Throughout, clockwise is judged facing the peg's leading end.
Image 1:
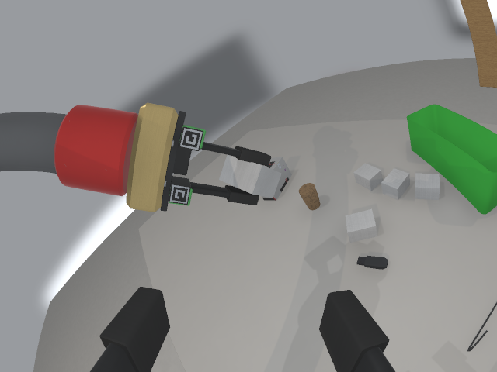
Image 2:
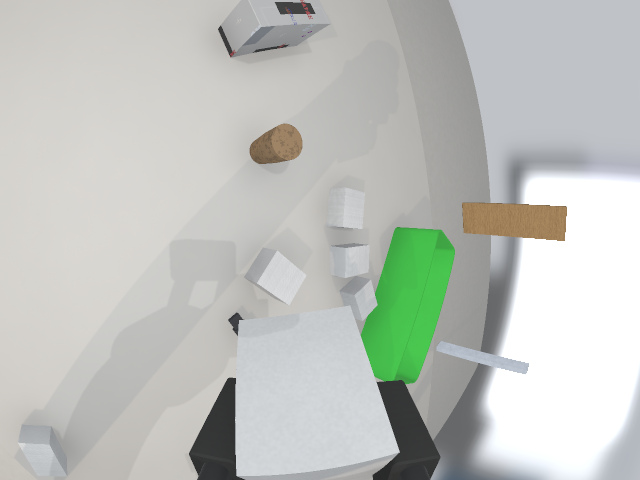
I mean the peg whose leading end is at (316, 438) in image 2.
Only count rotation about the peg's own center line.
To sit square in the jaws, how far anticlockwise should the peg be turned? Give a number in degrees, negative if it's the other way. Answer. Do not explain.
+9.4
